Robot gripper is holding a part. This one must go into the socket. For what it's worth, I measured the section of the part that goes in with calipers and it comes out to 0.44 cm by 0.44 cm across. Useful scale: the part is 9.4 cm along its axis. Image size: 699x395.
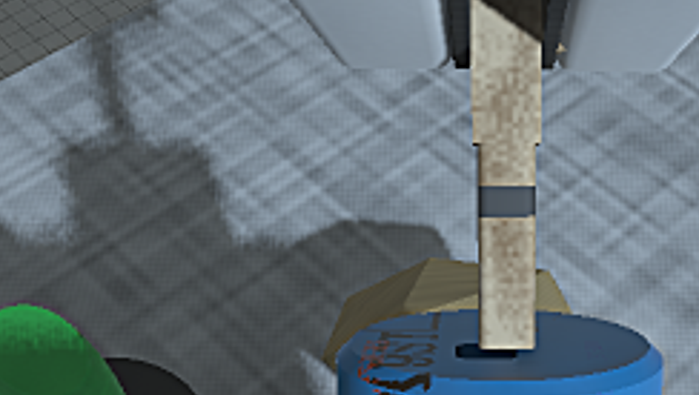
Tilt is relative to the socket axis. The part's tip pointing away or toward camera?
toward
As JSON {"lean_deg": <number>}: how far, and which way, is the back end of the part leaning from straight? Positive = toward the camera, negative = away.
{"lean_deg": -6}
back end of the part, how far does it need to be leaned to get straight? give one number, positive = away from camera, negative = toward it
-6°
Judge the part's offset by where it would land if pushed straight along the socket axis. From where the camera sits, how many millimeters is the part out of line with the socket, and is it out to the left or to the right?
2 mm, to the right
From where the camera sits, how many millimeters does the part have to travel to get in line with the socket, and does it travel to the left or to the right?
2 mm, to the left
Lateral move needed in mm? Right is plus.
-2 mm
